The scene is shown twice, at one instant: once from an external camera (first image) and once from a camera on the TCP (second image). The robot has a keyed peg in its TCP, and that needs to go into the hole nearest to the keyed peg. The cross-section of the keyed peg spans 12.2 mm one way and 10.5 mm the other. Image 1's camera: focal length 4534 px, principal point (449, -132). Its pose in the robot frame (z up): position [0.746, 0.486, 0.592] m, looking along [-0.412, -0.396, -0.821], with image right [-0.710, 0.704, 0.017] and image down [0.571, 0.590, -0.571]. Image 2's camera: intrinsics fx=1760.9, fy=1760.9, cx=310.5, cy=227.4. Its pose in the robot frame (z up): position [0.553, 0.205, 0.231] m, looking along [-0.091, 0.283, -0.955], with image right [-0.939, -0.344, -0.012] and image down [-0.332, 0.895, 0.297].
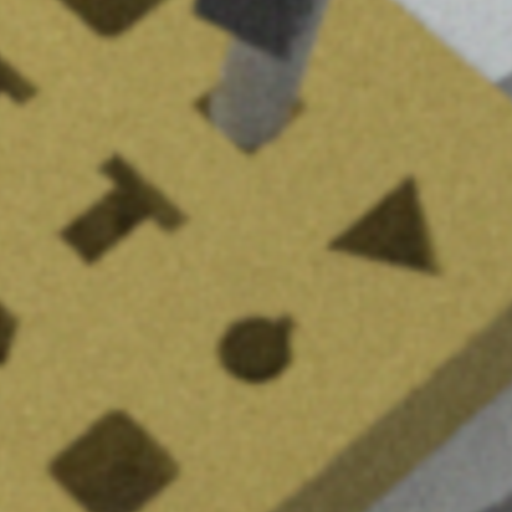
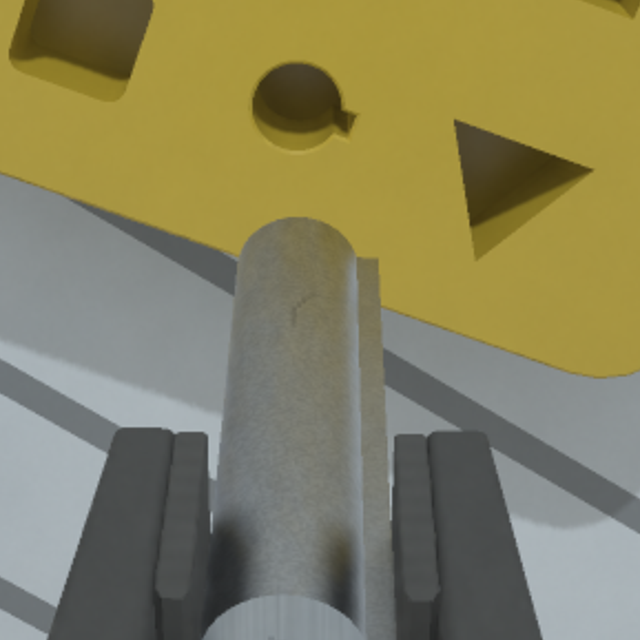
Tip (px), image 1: (250, 110)
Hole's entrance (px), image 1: (256, 348)
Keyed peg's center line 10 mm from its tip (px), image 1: (261, 75)
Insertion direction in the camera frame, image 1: [-0.02, 0.57, 0.82]
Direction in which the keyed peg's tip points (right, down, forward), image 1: [-0.18, 0.50, 0.85]
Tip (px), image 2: (297, 270)
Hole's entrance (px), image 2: (296, 108)
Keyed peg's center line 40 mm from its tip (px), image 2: (287, 565)
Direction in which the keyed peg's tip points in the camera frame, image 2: [0.01, -0.47, 0.88]
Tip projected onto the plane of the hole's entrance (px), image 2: (307, 105)
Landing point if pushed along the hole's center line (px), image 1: (258, 340)
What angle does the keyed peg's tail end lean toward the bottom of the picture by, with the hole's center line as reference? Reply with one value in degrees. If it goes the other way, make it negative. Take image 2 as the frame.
11
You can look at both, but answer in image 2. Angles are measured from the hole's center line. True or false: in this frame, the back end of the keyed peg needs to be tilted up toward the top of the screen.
True
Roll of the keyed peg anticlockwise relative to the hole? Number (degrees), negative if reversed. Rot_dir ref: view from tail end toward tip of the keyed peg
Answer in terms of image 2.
20
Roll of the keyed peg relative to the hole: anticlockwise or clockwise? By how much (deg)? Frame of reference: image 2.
Anticlockwise, 20 deg
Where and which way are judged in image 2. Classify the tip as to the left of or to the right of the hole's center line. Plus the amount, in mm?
Right, 1.3 mm
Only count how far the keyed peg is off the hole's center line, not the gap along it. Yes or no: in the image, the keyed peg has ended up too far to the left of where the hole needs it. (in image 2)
No
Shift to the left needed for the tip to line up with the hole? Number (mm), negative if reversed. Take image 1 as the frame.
0.4
